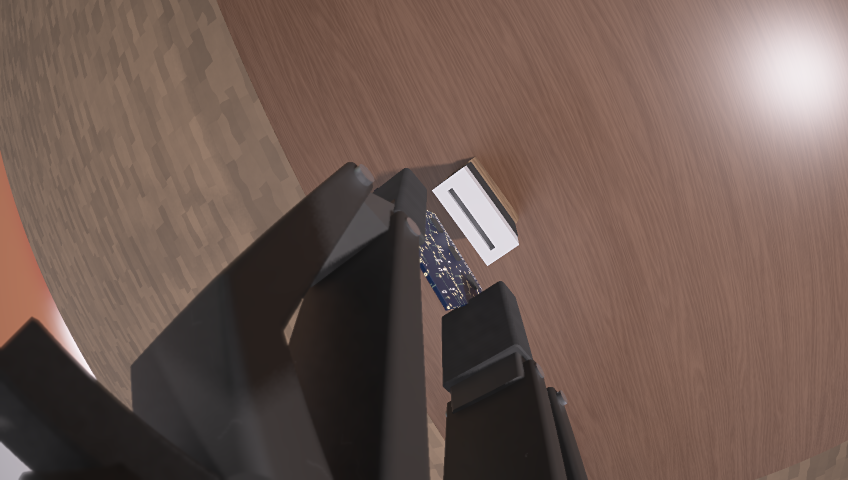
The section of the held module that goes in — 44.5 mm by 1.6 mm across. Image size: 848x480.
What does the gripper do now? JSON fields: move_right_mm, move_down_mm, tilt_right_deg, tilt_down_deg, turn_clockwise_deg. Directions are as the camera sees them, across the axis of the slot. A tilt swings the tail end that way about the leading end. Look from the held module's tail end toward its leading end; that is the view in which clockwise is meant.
{"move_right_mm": 0.3, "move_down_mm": -1.7, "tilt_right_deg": 10, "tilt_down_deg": 17, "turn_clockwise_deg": 0}
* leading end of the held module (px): (459, 255)
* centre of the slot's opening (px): (471, 219)
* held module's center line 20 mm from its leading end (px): (446, 253)
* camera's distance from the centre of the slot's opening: 26.1 cm
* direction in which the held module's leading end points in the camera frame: [0.33, 0.09, 0.94]
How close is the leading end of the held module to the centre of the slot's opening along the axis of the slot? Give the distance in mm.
Can't tell exactly when looking along the axis: roughly 58 to 85 mm. A look from the side would help.
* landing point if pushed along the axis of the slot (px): (471, 222)
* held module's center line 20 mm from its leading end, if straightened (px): (455, 269)
